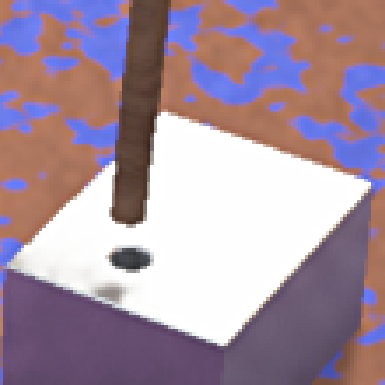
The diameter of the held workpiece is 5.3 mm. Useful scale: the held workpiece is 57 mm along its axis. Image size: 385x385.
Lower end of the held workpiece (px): [127, 217]
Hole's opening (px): [130, 257]
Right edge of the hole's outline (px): [152, 258]
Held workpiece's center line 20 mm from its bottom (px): [142, 86]
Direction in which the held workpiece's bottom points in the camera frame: [-0.11, 0.90, 0.43]
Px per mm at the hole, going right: 7.4
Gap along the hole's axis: 6.5 mm
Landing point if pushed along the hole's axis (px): [125, 256]
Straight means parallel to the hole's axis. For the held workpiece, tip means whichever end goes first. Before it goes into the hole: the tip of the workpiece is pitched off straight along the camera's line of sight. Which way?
Toward the lens
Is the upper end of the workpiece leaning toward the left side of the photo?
No
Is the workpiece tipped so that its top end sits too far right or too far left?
right
